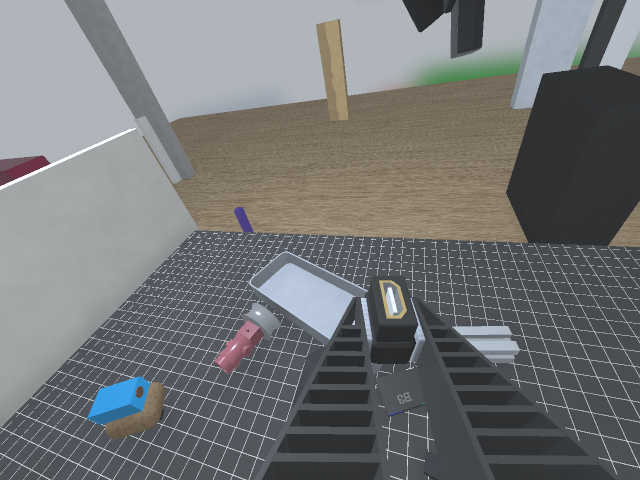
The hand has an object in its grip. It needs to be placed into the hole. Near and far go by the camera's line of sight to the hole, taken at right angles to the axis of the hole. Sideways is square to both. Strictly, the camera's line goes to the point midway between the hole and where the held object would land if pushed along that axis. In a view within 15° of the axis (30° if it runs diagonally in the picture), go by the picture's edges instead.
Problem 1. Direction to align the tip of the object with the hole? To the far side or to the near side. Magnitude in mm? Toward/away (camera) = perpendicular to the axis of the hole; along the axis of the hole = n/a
9.9 mm to the near side
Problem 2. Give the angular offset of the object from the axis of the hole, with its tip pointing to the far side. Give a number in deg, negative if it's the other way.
-6
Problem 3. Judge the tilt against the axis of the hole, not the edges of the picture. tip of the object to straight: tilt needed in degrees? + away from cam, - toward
+6°
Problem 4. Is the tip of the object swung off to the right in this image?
Yes.
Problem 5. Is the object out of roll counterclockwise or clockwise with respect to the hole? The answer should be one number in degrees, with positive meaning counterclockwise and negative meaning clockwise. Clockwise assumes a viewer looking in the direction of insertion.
-16
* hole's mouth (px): (392, 298)
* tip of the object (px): (465, 53)
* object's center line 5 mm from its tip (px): (466, 24)
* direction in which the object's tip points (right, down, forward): [0.20, 0.86, 0.46]
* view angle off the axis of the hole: 41 deg
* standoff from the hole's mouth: 70.2 mm
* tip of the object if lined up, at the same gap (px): (453, 57)
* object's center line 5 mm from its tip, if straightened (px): (473, 23)
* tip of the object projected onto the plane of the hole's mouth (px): (403, 280)
